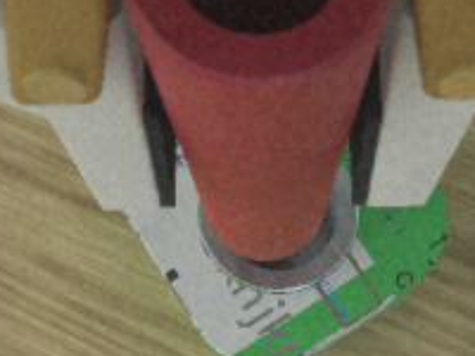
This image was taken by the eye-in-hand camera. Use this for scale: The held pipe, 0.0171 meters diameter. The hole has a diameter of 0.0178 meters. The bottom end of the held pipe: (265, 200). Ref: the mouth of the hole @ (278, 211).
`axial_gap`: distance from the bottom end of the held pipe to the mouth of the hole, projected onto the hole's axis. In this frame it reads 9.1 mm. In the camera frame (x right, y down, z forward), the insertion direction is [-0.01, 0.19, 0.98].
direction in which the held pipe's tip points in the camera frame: [0.00, 0.15, 0.99]
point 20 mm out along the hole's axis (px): (279, 182)
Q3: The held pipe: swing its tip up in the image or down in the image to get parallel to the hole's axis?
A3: down
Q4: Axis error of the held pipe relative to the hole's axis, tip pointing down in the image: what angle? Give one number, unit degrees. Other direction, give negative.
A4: -2
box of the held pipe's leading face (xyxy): [205, 141, 325, 260]
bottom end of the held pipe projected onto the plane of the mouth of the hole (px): (265, 213)
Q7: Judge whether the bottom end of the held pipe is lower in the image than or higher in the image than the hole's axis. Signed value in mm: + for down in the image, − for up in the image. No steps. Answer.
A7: 0.2
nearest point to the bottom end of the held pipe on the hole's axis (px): (278, 199)
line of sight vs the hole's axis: 11 degrees
